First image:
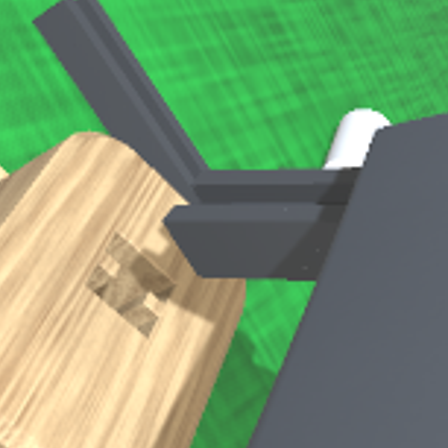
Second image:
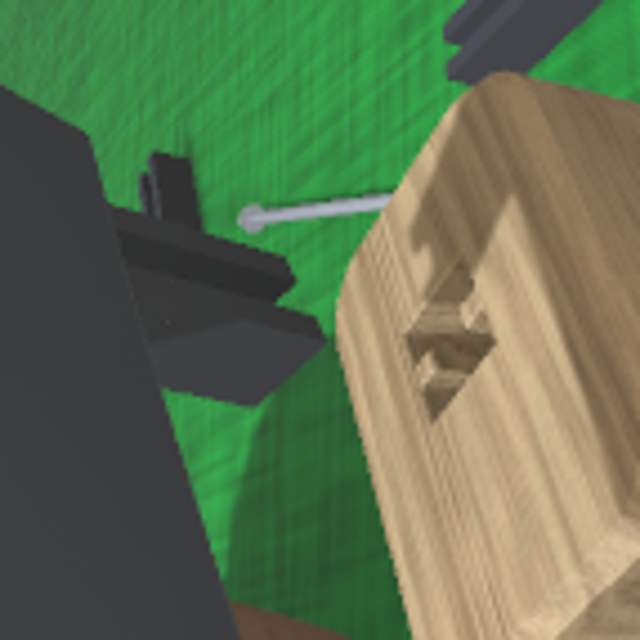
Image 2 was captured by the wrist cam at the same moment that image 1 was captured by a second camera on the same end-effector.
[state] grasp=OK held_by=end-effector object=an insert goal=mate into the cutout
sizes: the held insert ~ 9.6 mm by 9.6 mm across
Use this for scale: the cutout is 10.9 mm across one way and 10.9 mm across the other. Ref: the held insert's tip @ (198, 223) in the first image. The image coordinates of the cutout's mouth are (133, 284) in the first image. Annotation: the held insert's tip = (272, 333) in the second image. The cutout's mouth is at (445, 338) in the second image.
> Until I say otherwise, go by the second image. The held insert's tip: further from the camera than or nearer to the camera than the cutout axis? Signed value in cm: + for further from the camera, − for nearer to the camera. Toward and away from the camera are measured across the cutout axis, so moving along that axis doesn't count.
0.21

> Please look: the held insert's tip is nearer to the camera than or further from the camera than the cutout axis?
further

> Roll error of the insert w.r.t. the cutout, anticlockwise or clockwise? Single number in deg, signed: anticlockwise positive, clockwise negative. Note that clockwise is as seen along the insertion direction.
0.0

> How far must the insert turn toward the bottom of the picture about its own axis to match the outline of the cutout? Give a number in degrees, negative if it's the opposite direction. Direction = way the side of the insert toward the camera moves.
0.0

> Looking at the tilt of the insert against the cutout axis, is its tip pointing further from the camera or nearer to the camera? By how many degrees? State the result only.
further, 23.3°
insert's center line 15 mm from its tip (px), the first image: (296, 224)
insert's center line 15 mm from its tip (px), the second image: (148, 301)
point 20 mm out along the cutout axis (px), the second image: (236, 295)
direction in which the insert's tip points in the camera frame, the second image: [0.79, 0.20, 0.57]
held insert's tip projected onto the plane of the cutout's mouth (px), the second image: (427, 364)
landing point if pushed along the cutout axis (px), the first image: (115, 268)
